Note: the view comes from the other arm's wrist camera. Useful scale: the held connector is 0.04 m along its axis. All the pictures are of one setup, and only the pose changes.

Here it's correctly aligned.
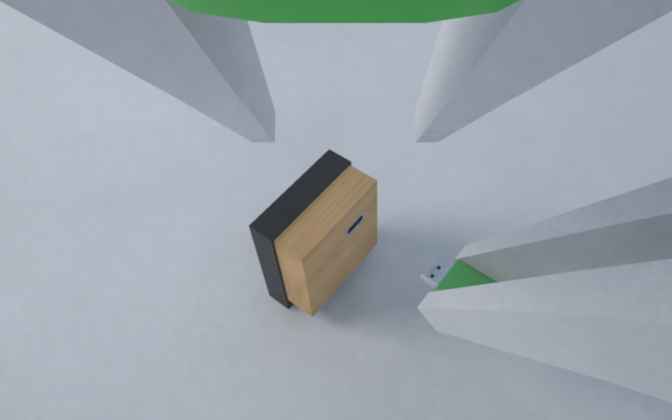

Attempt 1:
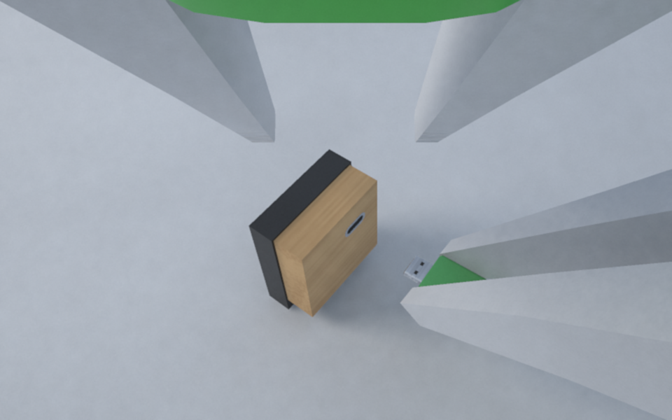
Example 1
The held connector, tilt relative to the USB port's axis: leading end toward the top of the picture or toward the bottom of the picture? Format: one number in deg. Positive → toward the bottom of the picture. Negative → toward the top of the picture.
2.2
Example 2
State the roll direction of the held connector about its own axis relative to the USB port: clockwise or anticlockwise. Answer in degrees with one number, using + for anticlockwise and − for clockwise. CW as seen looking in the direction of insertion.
2.6
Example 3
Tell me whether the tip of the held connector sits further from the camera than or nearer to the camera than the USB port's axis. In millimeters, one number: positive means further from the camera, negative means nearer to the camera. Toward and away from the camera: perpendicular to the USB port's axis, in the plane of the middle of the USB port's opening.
0.8
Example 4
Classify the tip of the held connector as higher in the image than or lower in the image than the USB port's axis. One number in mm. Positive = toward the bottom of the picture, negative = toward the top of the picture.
1.8

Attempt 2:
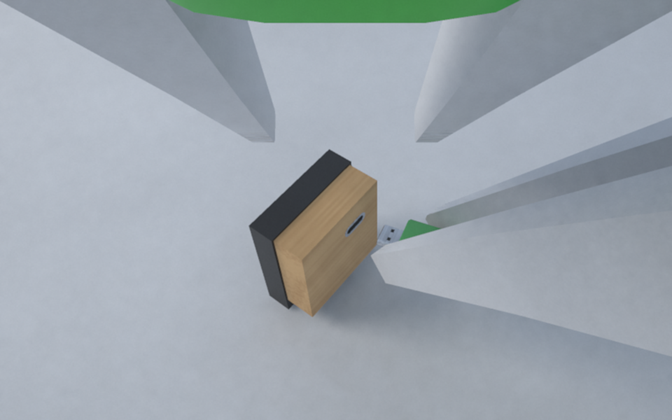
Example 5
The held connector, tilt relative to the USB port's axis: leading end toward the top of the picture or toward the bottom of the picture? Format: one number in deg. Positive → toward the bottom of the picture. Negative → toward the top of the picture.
13.7
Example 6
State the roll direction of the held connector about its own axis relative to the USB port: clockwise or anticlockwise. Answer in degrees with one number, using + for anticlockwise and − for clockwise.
-7.2
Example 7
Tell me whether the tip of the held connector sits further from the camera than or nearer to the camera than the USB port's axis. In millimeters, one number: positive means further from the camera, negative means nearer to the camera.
-3.3
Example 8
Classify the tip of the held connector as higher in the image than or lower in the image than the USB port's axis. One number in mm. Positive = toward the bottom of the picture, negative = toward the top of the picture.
-1.6

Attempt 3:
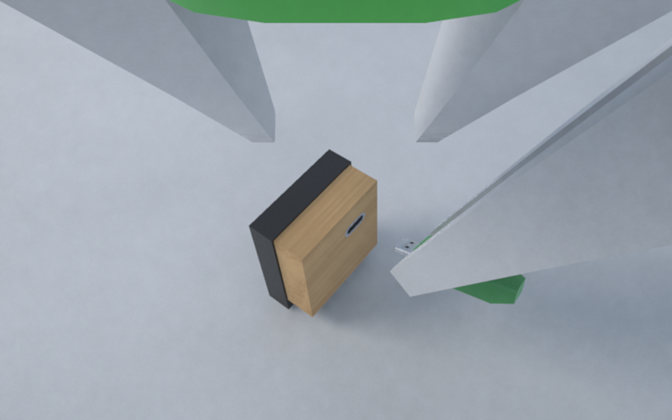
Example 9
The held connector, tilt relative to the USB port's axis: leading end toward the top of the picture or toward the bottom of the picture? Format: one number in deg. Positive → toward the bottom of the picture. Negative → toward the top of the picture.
10.0
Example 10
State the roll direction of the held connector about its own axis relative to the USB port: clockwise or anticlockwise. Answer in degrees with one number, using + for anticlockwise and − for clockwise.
-28.5
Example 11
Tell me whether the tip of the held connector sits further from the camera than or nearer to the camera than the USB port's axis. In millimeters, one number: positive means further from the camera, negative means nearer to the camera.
1.0
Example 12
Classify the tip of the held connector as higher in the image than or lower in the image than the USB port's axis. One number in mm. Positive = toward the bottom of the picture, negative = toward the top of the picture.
-1.9

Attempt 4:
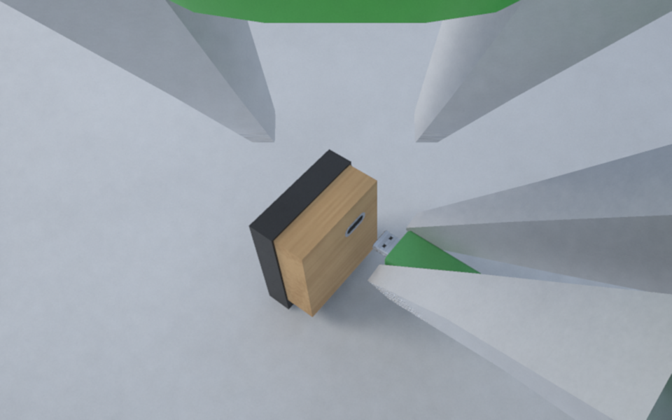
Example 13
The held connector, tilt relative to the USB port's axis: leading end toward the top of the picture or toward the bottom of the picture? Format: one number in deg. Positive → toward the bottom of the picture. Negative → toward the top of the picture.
-0.4
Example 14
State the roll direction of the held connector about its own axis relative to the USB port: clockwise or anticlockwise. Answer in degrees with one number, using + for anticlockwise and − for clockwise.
0.9
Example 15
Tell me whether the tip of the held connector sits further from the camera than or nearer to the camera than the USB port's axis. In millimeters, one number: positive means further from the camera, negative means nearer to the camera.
2.8

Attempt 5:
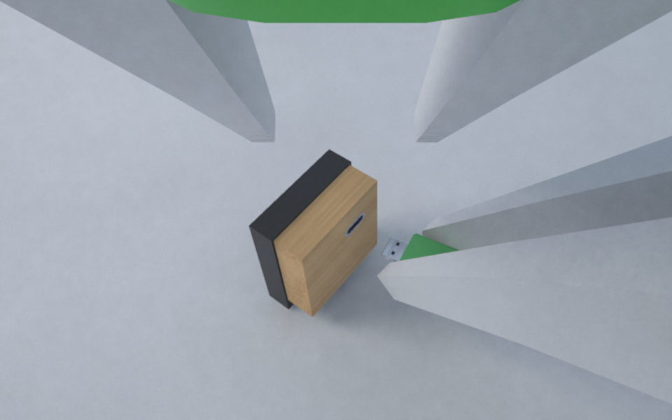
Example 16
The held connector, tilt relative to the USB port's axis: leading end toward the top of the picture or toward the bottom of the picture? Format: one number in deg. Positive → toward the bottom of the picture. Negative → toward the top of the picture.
9.3
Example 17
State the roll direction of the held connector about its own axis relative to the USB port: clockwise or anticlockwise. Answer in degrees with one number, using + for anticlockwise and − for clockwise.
4.8
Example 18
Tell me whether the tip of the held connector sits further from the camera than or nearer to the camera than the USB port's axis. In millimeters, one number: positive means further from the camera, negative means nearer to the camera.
4.3
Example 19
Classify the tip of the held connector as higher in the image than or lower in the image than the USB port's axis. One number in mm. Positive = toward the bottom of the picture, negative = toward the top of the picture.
0.8

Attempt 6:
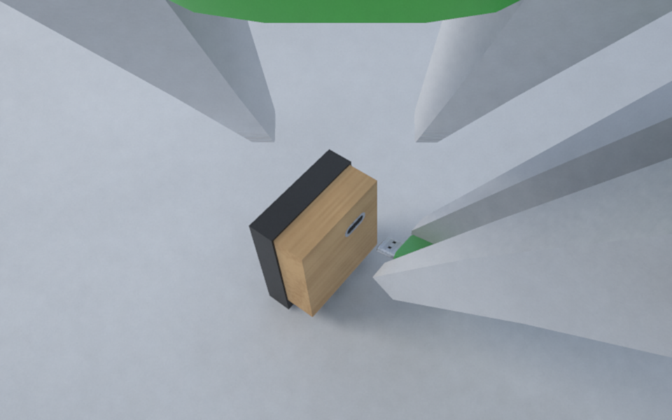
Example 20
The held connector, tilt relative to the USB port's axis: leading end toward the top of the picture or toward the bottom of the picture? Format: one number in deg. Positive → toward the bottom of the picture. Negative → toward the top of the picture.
7.3
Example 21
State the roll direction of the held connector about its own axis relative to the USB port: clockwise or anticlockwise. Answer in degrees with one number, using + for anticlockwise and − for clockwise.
-23.9
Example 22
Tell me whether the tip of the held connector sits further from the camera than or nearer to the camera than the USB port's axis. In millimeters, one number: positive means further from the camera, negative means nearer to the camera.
1.7
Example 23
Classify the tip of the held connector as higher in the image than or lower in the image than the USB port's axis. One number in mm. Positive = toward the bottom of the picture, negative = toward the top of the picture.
0.8

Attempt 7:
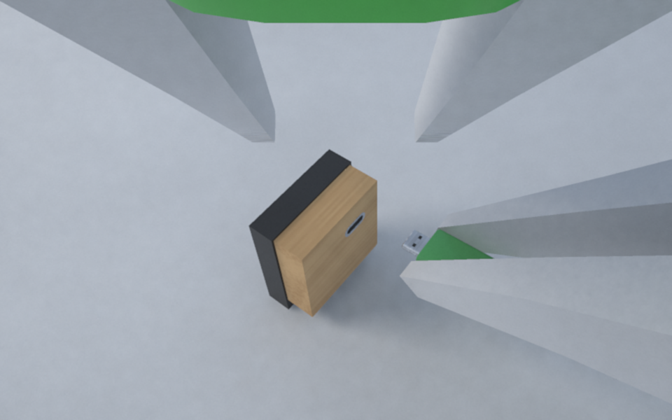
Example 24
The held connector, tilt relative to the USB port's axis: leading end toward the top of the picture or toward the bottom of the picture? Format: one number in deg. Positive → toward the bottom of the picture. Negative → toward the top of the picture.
1.8
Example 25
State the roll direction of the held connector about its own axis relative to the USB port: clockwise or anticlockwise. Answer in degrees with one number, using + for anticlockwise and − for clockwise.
-0.8
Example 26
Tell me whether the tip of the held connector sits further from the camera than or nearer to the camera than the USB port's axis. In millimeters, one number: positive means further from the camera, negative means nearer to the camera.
4.8
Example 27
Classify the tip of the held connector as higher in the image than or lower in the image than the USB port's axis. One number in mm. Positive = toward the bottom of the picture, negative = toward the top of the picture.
-5.1
